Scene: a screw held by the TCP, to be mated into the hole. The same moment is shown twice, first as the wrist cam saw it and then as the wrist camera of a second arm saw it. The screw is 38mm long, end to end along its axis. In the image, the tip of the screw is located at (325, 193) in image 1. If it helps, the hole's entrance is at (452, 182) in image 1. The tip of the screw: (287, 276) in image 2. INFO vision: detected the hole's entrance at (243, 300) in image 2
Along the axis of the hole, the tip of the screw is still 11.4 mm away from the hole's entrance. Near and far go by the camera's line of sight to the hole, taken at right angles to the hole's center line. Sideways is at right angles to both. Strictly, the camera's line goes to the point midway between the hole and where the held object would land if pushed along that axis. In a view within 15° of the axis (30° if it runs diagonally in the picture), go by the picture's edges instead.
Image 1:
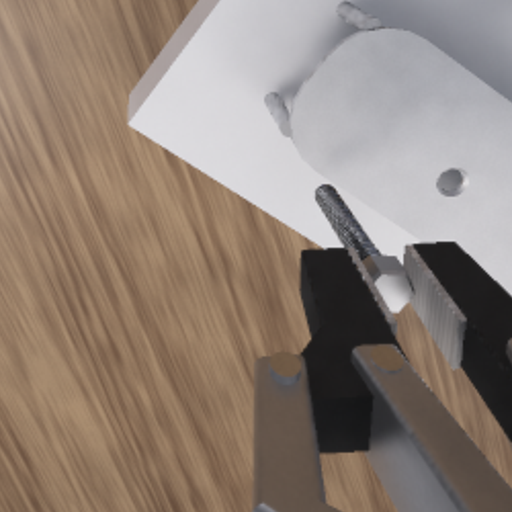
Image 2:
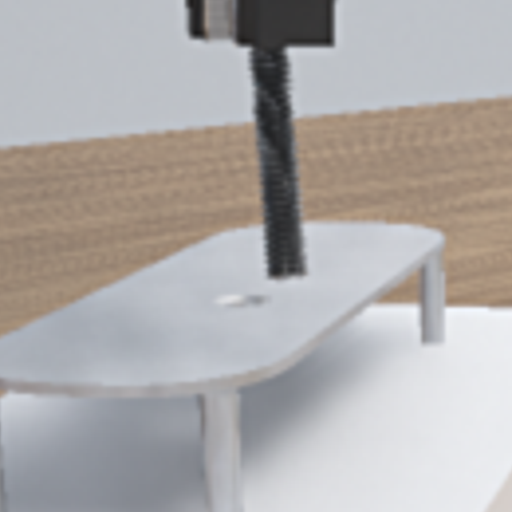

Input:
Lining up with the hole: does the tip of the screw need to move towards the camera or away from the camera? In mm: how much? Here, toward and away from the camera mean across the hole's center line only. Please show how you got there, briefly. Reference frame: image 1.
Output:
Image 1: tip at (325, 193), hole at (452, 182)
Image 2: tip at (287, 276), hole at (243, 300)
Let g be the gap along the axis, d the offset away from image 1's camera, and s the offset to the right in image 1
s ≈ -28.0 mm
In image 1 it looks -16.6 mm out along the axis: 0.65 g + 0.76 d + 0.09 s = -16.6
In image 2 it looks 3.0 mm out along the axis: 0.98 g + 0.17 d + 0.12 s = 3.0
Solving: g = 11.4 mm, d = -28.3 mm
So: Away, 28.3 mm
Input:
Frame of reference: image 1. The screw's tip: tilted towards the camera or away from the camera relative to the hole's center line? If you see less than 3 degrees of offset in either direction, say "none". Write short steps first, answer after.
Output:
If it were straight, the screw would be seen about 35° from end-on
It's seen about 34° from end-on
Its rear end leans 35 - 34 = 1° towards the camera, so its tip points away from the camera
So: none
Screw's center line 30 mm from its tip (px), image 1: (372, 266)
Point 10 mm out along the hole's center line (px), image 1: (473, 201)
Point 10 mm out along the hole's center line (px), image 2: (239, 238)
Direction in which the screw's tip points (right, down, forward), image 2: [0.05, 0.97, 0.23]
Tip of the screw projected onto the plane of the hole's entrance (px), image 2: (291, 357)
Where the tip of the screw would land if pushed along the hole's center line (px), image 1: (312, 171)
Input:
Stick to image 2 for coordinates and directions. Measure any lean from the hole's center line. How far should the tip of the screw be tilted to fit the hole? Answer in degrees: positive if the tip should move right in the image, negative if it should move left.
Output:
-2°
